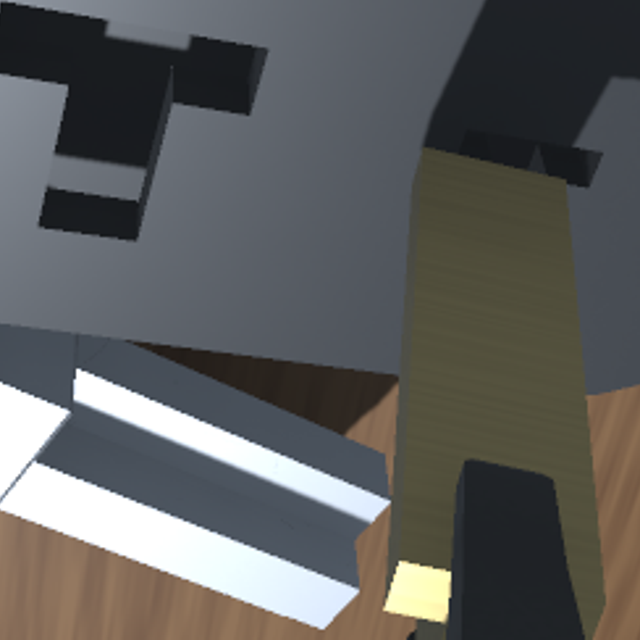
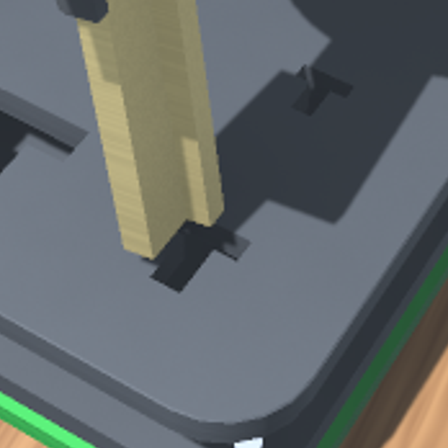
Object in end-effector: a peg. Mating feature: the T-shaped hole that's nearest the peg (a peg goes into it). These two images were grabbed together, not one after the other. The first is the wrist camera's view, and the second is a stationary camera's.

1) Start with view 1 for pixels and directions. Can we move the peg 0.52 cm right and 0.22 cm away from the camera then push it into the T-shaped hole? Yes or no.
No. Tilt the peg's back end 6° right and 9° away from the camera, pivoting on its leading end. Then make that move, and push it straight in.
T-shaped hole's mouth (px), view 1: (514, 198)
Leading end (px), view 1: (475, 225)
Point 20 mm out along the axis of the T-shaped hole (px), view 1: (542, 309)
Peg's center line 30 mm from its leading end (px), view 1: (475, 382)
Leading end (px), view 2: (162, 224)
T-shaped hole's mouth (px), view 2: (189, 253)
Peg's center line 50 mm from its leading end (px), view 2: (124, 10)
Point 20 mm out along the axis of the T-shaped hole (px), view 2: (188, 189)
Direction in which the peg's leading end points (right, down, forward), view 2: [0.10, 0.74, 0.67]
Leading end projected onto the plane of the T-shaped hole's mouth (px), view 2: (163, 242)
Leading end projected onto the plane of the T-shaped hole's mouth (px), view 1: (468, 194)
